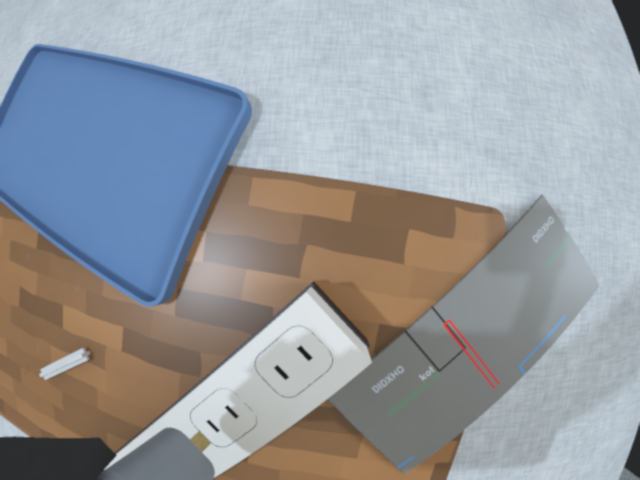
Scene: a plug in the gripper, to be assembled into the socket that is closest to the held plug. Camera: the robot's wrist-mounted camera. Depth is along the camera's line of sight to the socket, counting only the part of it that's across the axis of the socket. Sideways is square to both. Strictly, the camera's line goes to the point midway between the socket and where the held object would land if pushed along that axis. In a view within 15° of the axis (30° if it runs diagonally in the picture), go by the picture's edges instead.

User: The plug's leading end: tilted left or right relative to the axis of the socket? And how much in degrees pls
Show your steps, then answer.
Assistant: Leading end at (194, 445)
20 mm back along its center line: (168, 470)
If it were straight, that would be at (172, 473)
The difference has a component of 5.2 px left
At about 3.1 px/mm, that's 5.2 / 3.1 = 1.7 mm
Its tail end leans asin(1.7 / 20) = 5° that way, so its leading end points right
=> 5° right
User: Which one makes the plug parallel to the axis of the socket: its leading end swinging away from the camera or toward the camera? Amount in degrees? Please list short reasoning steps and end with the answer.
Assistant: If it were straight, the plug would be seen about 41° from end-on
It's seen about 40° from end-on
Its tail end leans 41 - 40 = 1° toward the camera, so its leading end points away from the camera
=> 1° toward
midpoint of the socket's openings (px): (222, 419)
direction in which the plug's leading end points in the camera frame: [0.11, 0.11, 0.99]
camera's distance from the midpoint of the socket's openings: 15.3 cm
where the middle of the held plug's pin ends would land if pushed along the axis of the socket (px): (215, 418)
